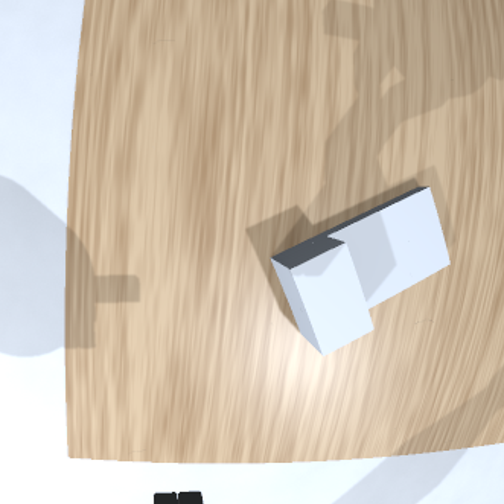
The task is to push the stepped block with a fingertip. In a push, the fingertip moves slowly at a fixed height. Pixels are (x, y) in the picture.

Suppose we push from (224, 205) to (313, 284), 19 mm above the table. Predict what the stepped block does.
It slides, and turns counterclockwise by about 25° (seen from above).
